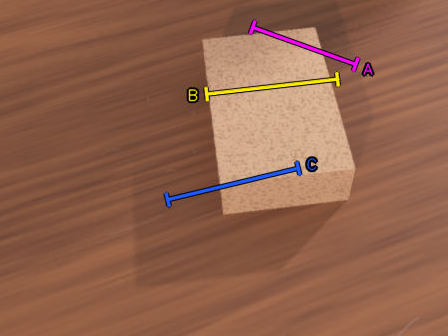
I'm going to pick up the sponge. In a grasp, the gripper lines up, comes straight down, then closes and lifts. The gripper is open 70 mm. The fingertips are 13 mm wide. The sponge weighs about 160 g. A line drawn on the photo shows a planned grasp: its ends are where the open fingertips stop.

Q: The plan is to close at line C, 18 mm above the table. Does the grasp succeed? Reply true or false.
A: false
